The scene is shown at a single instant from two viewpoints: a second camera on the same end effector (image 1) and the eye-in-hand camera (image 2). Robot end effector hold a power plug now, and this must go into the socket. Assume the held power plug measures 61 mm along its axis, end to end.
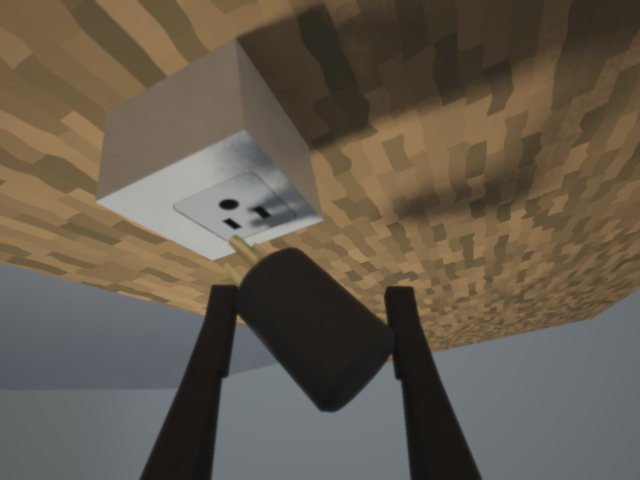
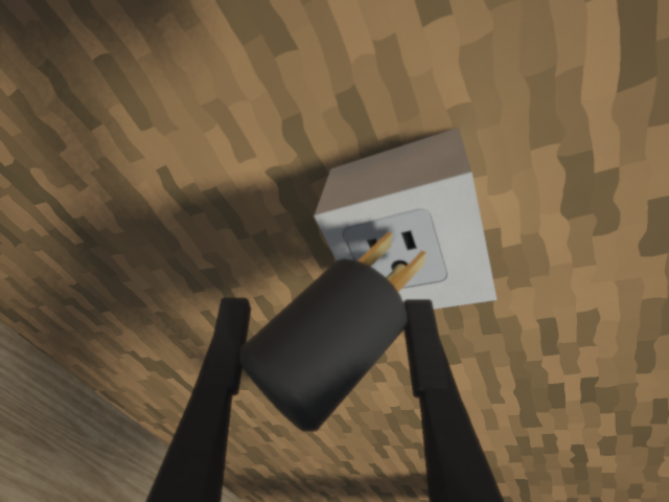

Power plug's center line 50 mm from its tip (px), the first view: (336, 348)
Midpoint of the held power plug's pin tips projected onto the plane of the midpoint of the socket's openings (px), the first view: (235, 224)
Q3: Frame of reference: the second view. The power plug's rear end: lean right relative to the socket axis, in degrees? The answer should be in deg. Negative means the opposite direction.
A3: -34.0
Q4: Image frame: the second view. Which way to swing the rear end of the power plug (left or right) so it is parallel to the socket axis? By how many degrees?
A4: Right, 34.0°
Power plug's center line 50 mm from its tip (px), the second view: (300, 365)
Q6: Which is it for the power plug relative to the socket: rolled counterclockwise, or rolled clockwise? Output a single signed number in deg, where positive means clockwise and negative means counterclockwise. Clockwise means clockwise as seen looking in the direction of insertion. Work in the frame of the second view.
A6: 23.1
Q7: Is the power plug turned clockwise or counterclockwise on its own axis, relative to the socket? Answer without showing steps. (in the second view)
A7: Clockwise
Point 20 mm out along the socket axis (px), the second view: (393, 293)
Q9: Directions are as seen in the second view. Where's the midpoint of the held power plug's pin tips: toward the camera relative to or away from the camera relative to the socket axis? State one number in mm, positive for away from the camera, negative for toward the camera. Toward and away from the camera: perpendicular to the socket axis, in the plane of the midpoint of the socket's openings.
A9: -7
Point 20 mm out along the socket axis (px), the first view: (243, 264)
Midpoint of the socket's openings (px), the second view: (395, 255)
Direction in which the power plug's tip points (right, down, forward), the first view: [-0.66, -0.57, 0.49]
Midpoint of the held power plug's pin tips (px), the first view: (237, 249)
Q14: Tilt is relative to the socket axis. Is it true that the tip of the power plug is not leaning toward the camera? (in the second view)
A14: No
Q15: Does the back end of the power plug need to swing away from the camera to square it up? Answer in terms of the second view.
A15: No
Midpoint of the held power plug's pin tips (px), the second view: (405, 257)
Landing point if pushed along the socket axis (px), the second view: (405, 239)
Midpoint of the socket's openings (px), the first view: (239, 212)
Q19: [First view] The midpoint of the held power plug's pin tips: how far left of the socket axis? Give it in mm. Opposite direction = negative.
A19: 1
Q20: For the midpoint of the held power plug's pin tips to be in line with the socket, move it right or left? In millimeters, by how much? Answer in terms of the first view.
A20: Right, 1 mm
